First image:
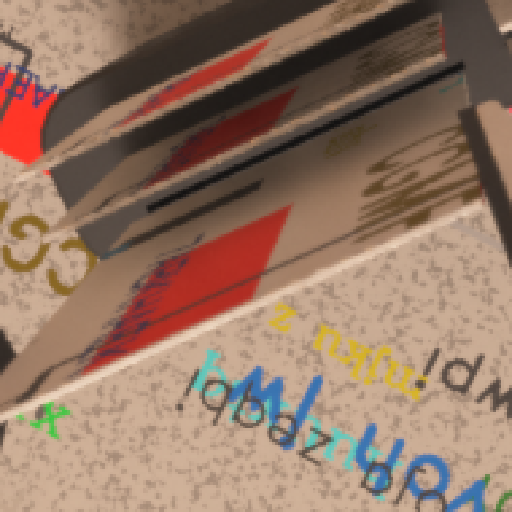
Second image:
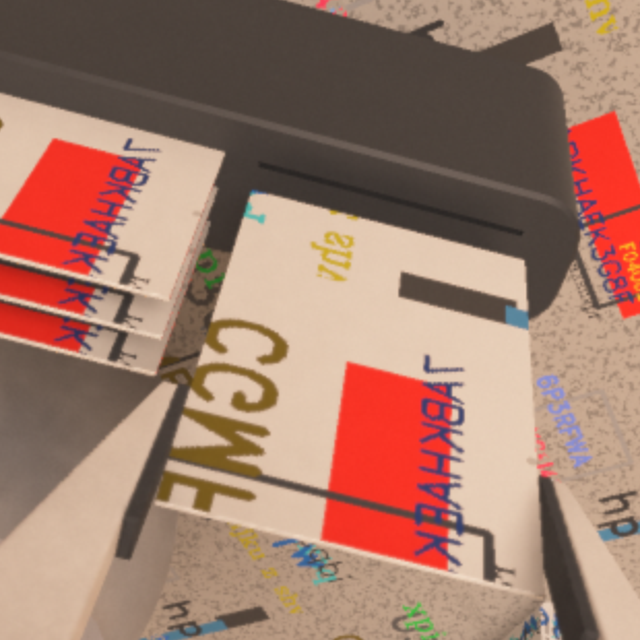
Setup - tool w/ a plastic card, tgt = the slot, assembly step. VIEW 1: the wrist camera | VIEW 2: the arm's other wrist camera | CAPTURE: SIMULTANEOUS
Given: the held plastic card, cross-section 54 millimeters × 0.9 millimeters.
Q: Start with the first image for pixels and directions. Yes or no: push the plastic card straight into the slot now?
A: Yes. It's lined up and straight, so slide it straight in.
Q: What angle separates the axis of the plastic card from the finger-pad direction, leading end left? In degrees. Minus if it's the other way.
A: -0.4
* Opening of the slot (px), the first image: (303, 138)
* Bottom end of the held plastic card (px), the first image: (296, 151)
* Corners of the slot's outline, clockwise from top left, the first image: (150, 203), (456, 63), (460, 70), (154, 211)
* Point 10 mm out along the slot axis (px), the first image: (298, 149)
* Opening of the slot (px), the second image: (391, 199)
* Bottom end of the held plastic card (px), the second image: (388, 226)
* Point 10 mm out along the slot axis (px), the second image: (388, 224)
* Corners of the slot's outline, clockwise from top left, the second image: (264, 162), (518, 229), (516, 235), (263, 168)
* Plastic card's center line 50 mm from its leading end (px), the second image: (369, 386)
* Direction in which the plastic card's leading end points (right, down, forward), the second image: [0.12, -0.62, 0.78]
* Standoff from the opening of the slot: 11 mm
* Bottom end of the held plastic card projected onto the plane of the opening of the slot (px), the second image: (392, 199)
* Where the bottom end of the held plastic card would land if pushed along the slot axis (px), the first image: (302, 138)
